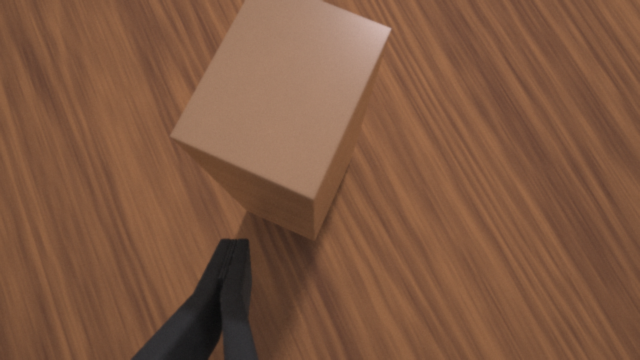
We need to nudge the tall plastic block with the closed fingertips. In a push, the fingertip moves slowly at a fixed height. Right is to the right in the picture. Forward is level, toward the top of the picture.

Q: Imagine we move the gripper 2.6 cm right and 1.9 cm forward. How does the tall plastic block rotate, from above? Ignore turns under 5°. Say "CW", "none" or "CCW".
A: CCW

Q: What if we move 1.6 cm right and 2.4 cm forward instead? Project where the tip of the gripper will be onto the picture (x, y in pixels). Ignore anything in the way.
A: (283, 194)
